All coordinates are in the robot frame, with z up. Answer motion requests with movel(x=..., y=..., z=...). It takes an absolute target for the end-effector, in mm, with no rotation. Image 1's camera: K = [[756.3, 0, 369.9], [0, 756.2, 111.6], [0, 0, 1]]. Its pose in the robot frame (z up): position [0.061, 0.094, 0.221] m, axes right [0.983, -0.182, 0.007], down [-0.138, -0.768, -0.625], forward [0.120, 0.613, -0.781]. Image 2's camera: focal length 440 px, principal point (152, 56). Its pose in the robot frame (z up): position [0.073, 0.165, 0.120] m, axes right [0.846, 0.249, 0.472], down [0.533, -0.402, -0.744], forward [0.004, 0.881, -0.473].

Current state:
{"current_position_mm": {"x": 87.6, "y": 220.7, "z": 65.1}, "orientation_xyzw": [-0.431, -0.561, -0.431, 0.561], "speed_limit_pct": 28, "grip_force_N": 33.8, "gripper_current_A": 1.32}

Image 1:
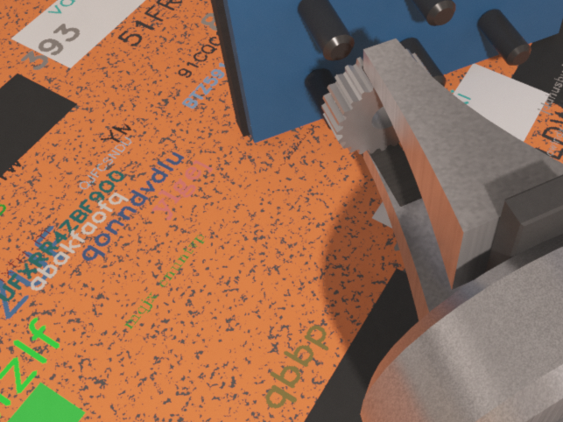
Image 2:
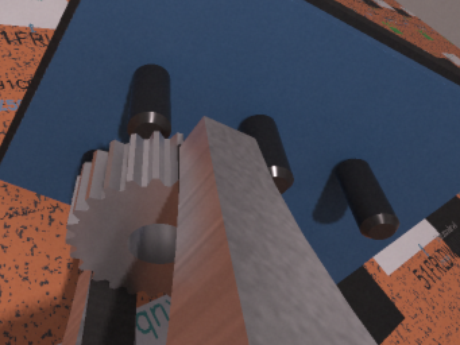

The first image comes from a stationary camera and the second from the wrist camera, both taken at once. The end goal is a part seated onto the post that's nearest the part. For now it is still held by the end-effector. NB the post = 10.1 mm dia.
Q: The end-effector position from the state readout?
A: {"x": 87.6, "y": 220.7, "z": 65.1}
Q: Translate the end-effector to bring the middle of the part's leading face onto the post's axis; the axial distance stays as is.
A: movel(x=87.0, y=220.5, z=60.9)
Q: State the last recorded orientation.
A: [-0.431, -0.561, -0.431, 0.561]
